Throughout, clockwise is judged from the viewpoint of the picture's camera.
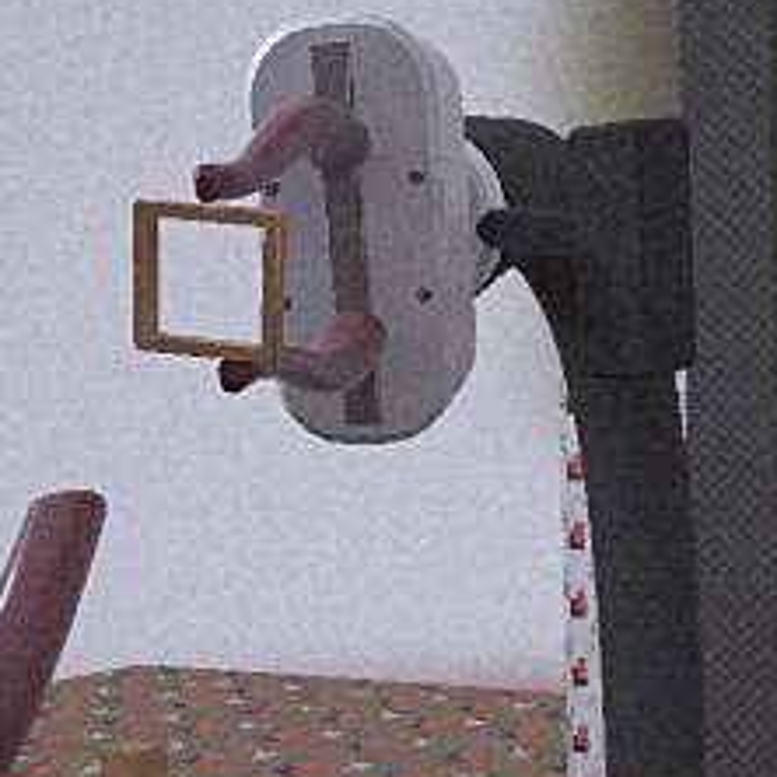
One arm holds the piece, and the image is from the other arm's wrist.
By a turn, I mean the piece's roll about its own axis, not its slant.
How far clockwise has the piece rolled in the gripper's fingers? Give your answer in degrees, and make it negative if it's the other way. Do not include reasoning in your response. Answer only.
9
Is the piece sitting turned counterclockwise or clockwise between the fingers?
Clockwise
